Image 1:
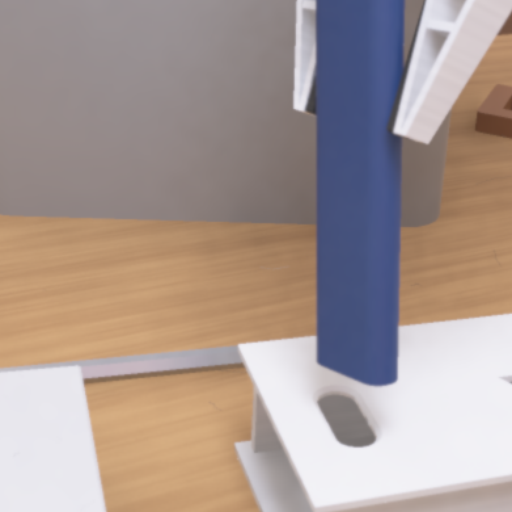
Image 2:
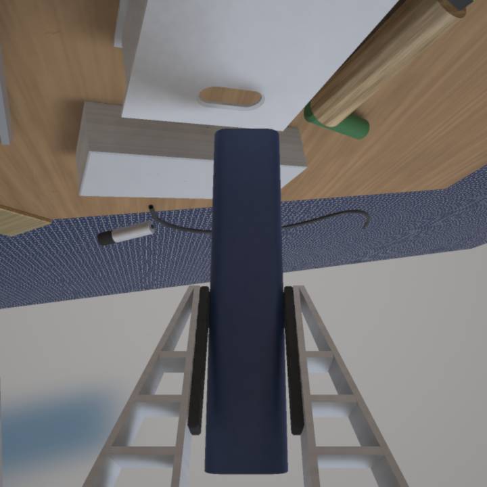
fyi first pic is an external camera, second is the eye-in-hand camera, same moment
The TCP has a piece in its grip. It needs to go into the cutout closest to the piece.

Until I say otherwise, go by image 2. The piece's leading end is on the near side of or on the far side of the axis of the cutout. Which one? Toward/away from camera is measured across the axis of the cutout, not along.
far side
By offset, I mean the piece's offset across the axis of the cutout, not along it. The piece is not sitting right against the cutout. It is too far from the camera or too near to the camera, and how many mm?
Too far from the camera, by 1.2 mm.
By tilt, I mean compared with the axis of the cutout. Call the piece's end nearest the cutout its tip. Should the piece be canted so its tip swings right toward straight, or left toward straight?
Left
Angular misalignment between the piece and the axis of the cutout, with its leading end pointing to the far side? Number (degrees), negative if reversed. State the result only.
4.7
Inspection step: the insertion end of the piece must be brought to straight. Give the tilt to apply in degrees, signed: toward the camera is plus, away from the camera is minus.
4.7°
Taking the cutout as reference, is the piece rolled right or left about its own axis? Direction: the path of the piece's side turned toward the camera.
left
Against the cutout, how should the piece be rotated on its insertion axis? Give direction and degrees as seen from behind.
Clockwise 23.8°
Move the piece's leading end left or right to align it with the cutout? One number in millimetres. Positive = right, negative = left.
-2.7
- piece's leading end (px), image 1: (356, 369)
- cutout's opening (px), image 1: (346, 415)
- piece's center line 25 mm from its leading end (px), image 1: (357, 252)
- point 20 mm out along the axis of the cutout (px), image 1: (353, 333)
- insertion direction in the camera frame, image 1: [-0.12, 0.88, 0.45]
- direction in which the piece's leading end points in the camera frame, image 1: [-0.04, 0.95, 0.30]
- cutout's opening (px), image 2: (231, 99)
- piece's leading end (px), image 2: (246, 135)
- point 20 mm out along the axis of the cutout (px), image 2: (241, 155)
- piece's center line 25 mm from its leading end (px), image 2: (246, 208)
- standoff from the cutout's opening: 13.1 mm
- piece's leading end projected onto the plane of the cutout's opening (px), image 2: (240, 100)
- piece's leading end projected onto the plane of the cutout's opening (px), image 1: (352, 422)
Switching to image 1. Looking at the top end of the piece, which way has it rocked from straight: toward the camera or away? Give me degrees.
Away from the camera, 9.7°
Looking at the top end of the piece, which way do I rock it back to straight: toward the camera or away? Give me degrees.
Toward the camera, 9.7°
